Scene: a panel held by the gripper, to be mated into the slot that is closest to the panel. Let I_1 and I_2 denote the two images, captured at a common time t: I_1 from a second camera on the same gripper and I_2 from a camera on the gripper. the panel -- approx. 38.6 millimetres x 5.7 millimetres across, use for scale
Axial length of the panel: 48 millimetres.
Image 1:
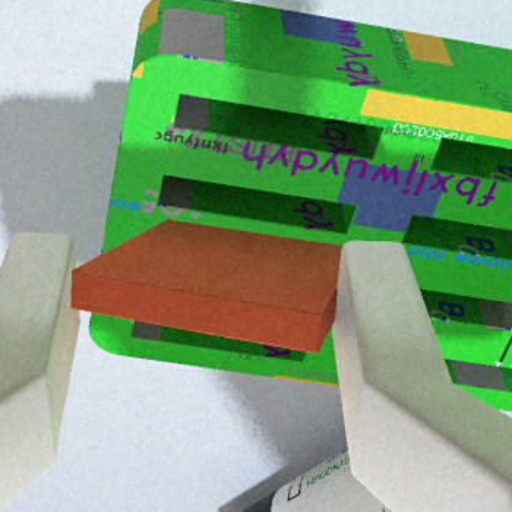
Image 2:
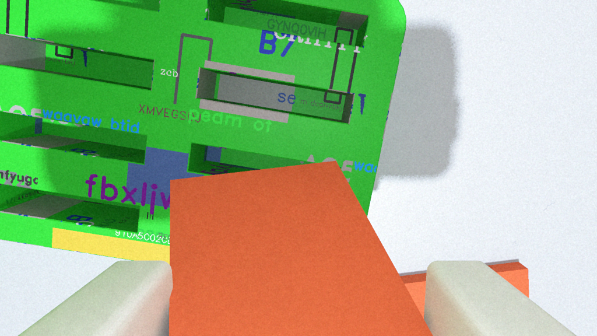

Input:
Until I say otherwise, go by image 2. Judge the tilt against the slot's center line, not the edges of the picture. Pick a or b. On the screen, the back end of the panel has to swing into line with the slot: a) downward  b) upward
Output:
b
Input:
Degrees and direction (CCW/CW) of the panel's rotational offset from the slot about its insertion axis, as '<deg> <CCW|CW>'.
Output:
9.5 CCW
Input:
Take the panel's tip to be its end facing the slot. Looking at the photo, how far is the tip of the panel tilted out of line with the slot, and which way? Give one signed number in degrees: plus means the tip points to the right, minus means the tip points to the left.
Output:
-15.4°
